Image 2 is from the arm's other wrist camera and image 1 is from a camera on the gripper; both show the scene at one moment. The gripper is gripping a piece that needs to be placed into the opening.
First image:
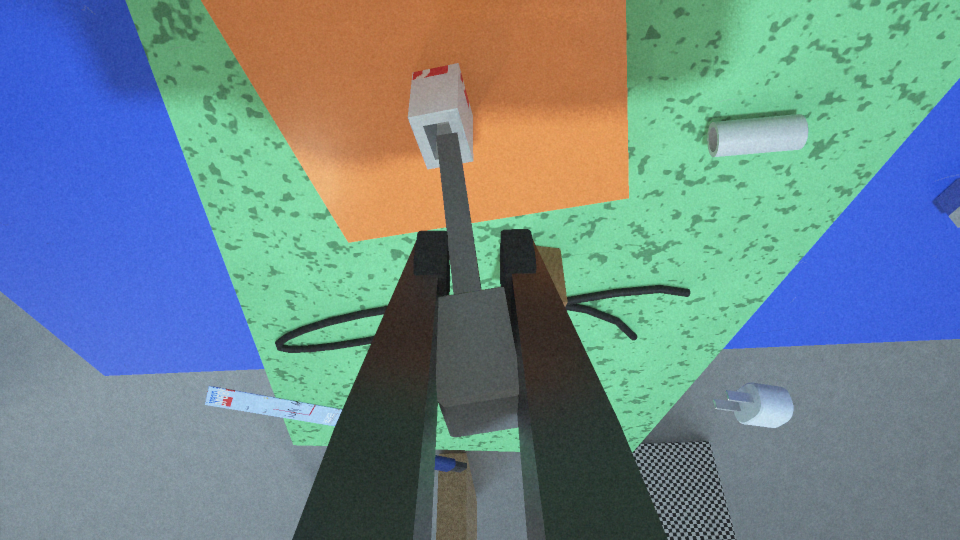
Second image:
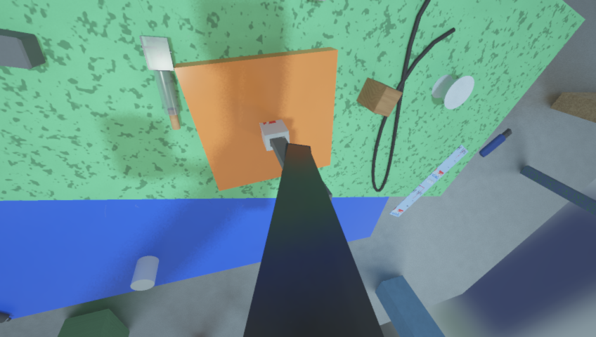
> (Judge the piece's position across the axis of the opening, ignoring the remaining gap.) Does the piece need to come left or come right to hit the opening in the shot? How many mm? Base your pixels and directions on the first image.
Left, 2 mm
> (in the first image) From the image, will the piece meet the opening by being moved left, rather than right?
Yes
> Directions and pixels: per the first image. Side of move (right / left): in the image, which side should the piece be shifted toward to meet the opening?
Left
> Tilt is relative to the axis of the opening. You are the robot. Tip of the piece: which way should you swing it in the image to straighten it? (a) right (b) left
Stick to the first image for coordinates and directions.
a
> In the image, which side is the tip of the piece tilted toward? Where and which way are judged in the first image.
Left
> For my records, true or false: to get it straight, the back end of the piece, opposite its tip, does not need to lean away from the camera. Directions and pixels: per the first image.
False
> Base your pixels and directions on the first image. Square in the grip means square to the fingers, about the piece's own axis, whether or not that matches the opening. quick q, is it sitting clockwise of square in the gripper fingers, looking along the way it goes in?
no
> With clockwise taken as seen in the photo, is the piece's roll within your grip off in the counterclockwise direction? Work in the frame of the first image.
Yes
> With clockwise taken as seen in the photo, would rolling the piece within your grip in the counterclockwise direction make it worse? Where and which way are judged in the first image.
Yes
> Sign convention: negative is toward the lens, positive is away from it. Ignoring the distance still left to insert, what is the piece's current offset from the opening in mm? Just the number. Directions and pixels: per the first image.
-1
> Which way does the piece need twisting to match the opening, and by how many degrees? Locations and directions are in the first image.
Counterclockwise, 6°
